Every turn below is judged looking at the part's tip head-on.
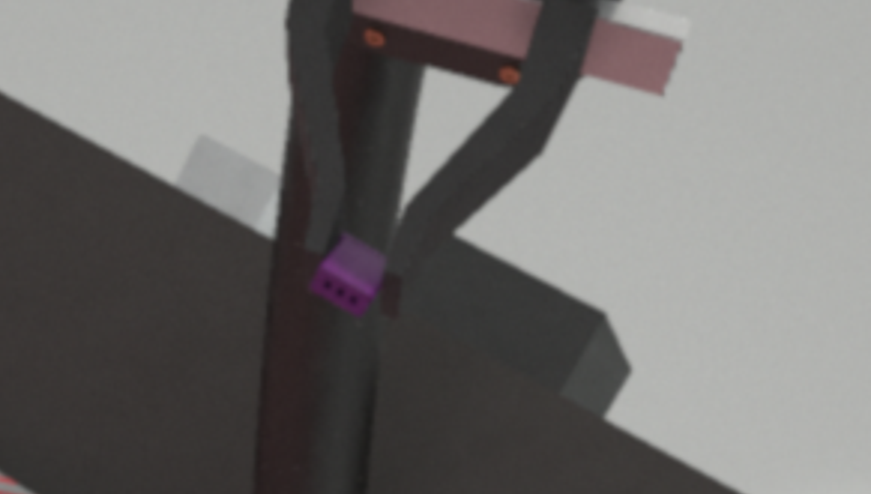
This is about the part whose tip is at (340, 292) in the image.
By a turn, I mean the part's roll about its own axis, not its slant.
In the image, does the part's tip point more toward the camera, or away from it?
Toward

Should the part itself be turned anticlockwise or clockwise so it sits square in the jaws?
Anticlockwise
